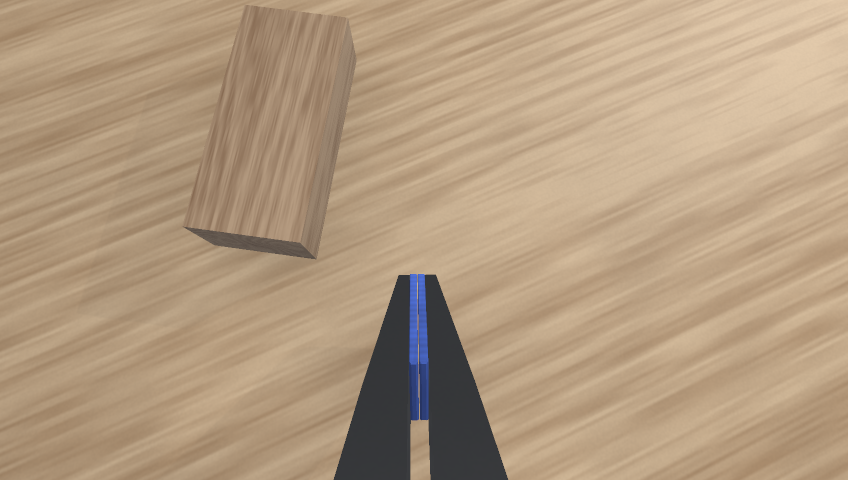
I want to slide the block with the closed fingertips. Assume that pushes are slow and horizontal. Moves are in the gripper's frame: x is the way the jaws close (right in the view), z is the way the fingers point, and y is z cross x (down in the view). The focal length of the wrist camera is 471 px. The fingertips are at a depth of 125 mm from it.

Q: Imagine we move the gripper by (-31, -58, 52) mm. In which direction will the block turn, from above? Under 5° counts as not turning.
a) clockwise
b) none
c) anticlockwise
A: c
